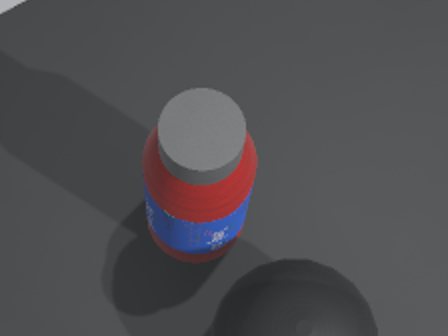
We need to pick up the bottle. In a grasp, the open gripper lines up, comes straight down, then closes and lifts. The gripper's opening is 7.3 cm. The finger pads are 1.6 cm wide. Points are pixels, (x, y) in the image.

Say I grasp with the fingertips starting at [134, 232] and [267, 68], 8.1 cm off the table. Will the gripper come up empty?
No.
